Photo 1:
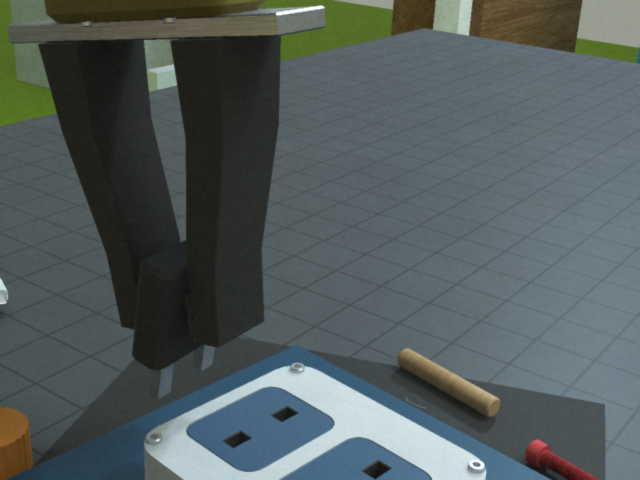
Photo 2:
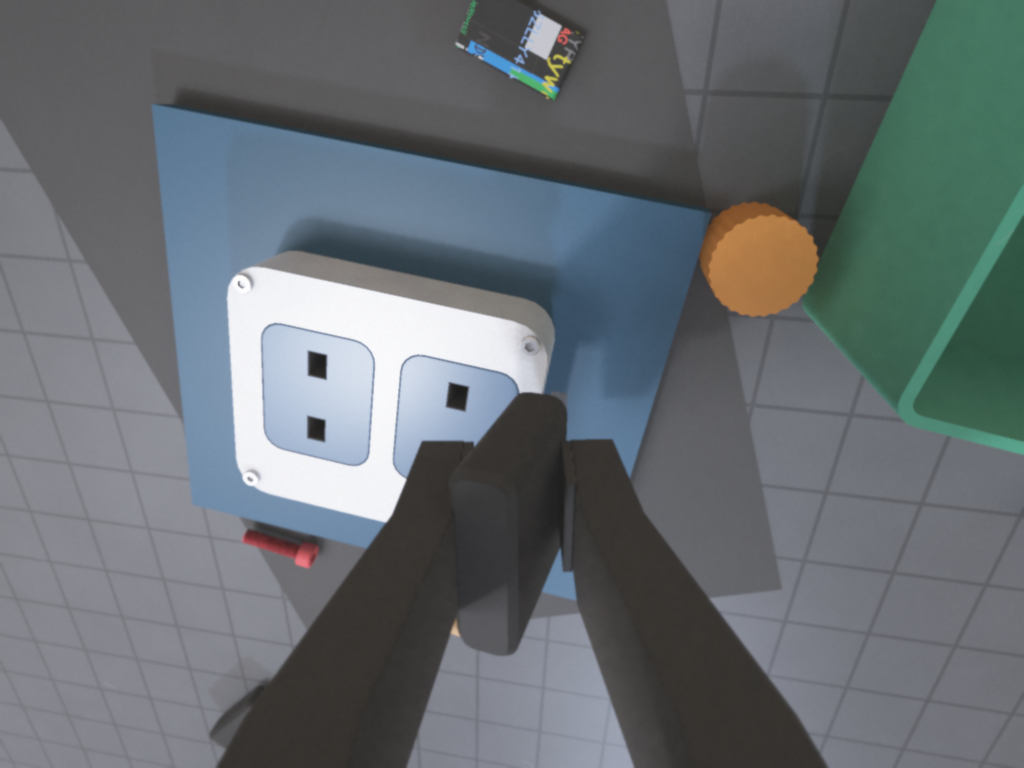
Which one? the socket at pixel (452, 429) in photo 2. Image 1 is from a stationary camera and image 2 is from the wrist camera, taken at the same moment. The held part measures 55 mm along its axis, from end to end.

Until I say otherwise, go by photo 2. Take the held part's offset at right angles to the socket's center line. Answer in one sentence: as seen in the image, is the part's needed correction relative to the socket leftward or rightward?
Its needed correction is leftward.
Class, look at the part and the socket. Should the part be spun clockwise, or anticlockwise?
clockwise
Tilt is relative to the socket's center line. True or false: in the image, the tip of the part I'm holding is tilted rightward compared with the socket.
True
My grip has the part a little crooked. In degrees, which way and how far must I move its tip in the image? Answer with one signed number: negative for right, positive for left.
10°
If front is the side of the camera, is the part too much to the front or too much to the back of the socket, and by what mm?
Too much to the front, 13.8 mm.
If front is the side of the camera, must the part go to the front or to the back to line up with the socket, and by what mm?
To the back, 13.8 mm.
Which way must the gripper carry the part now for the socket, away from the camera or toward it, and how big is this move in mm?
Away from the camera, 13.8 mm.
